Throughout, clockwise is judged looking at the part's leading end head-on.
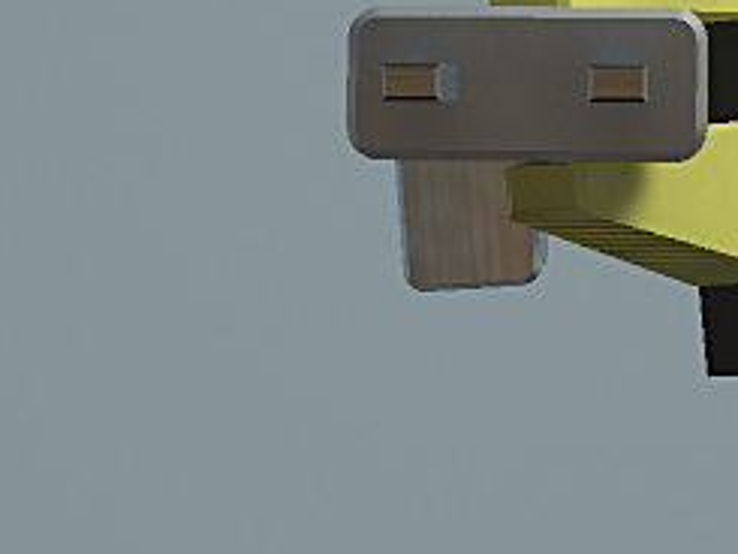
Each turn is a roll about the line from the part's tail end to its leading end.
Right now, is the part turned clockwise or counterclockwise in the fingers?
clockwise
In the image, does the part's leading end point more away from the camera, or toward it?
toward
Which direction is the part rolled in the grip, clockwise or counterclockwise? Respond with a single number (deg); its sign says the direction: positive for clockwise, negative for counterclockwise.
6
